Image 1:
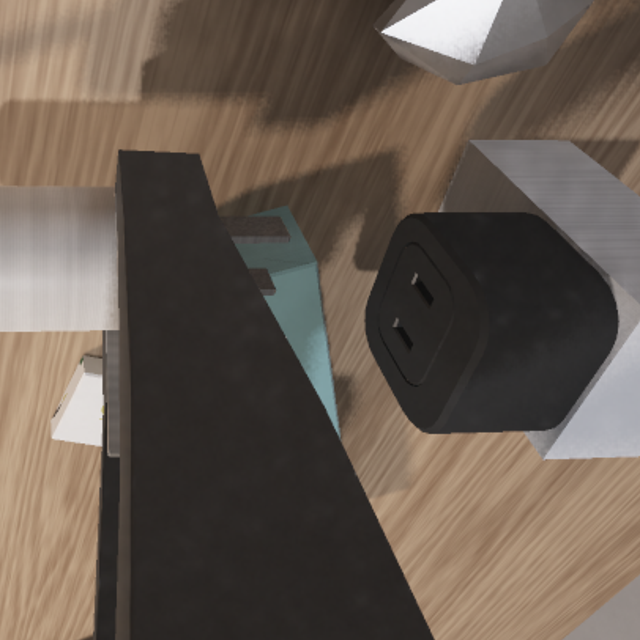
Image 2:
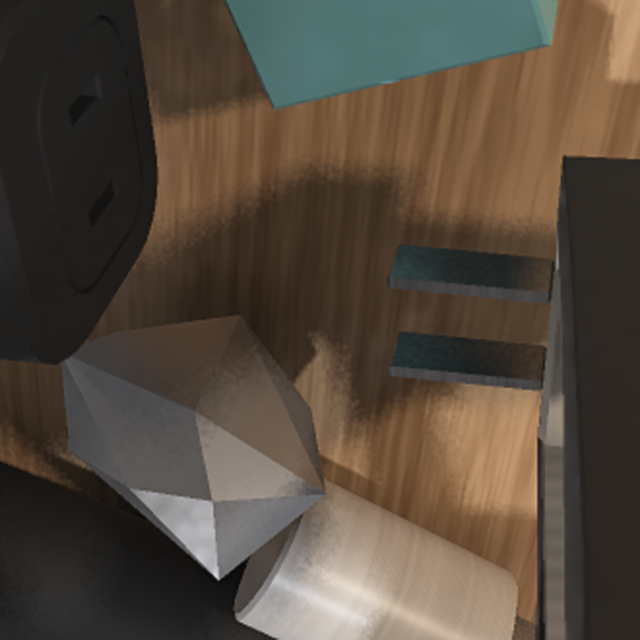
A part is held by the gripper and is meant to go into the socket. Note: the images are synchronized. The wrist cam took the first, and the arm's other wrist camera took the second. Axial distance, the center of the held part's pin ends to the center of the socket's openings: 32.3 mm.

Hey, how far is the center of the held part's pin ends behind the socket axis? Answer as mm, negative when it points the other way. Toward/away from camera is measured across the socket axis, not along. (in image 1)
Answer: -11.8
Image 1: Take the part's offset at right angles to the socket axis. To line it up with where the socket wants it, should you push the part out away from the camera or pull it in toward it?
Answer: Push out
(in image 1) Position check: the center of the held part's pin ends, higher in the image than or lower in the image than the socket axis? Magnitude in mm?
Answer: Higher, 11.6 mm
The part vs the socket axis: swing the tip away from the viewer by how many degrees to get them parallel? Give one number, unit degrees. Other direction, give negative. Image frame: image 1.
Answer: 0
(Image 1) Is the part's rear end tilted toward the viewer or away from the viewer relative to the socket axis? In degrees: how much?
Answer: 0 degrees
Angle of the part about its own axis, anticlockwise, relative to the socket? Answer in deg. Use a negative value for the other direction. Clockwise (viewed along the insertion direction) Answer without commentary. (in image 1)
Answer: 0
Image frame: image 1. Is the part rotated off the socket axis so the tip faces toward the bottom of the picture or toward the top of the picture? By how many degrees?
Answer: 0 degrees
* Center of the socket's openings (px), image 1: [412, 313]
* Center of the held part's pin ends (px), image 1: [278, 256]
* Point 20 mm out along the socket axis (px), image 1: [318, 315]
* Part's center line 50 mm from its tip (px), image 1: [11, 257]
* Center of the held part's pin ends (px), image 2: [392, 310]
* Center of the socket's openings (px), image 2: [95, 155]
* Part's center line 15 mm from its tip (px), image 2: [523, 323]
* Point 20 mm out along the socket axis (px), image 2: [278, 172]
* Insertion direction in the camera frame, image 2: [-0.99, -0.10, 0.05]
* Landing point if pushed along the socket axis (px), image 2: [115, 282]
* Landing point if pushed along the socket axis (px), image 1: [441, 254]
